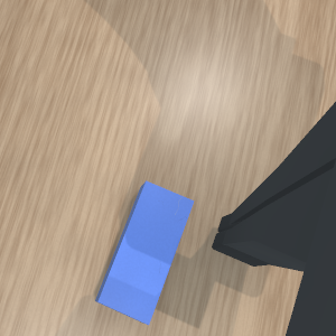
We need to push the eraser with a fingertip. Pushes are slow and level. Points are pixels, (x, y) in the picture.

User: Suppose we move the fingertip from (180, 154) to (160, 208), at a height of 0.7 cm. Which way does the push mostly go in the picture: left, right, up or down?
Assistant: down

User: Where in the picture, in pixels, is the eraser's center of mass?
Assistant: (144, 251)

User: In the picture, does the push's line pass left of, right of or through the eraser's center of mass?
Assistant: Through it

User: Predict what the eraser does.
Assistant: It slides along with almost no turn.
